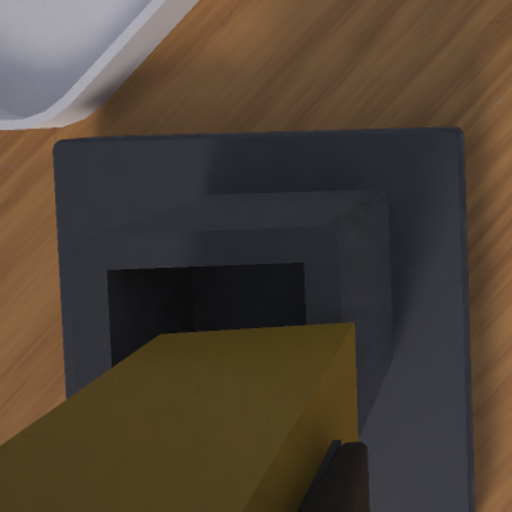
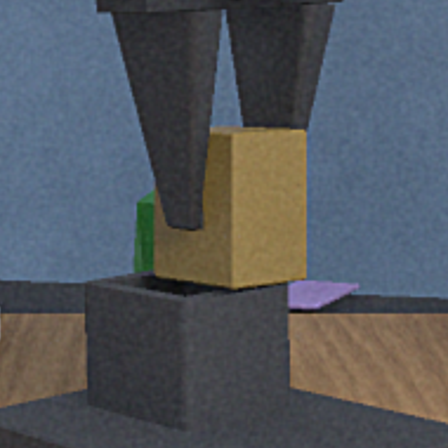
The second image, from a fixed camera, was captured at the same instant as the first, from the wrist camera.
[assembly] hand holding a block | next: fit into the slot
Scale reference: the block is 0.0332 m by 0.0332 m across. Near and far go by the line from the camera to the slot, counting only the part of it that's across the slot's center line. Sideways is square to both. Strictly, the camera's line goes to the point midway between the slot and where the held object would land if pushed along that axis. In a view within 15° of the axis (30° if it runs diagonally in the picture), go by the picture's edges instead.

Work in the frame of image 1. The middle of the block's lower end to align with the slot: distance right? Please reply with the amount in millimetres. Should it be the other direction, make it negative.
-14.1
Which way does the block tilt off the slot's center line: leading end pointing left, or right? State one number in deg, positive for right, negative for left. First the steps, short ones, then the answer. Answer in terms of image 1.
Leading end at (263, 418)
10 mm back along its center line: (237, 455)
If it were straight, that would be at (235, 456)
The difference has a component of 1.3 px right
At about 6.21 px/mm, that's 1.3 / 6.21 = 0.2 mm
Its tail end leans asin(0.2 / 10) = 1° that way, so its leading end points left
Answer: -1
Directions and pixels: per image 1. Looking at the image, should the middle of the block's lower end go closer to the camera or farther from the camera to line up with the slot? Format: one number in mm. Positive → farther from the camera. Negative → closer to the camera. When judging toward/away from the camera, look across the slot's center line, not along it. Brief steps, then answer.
Image 1: leading end at (263, 418), slot at (210, 360)
Image 2: leading end at (230, 279), slot at (185, 282)
Let g be the gap along the axis, d the offset away from image 1's camera, and s the offset to the right in image 1
s ≈ 14.1 mm
In image 1 it looks 0.2 mm out along the axis: 0.6 g + 0.8 d - 0.08 s = 0.2
In image 2 it looks 1.1 mm out along the axis: 0.98 g - 0.18 d = 1.1
Solving: g = 1.3 mm, d = 0.7 mm
Answer: -0.7
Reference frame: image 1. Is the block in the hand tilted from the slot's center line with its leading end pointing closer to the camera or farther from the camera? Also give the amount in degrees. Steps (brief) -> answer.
If it were straight, the block would be seen about 37° from end-on
It's seen about 35° from end-on
Its tail end leans 37 - 35 = 2° closer to the camera, so its leading end points farther from the camera
Answer: Farther, 2 degrees
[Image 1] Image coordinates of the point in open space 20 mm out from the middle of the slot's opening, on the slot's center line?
(130, 431)
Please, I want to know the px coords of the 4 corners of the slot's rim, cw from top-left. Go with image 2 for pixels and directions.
(107, 282), (184, 269), (263, 282), (185, 296)
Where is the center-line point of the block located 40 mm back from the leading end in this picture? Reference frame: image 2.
(229, 153)
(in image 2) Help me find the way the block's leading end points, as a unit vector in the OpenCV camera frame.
[0.01, 1.00, 0.02]
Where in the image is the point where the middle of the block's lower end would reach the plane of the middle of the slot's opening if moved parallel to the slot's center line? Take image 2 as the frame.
(230, 282)
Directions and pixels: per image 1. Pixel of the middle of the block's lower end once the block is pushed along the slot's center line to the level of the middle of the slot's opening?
(266, 414)
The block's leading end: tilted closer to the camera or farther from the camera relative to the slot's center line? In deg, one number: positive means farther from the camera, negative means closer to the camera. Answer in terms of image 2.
-3
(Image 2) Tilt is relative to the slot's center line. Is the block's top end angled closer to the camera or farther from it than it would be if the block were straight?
It's angled farther from the camera.
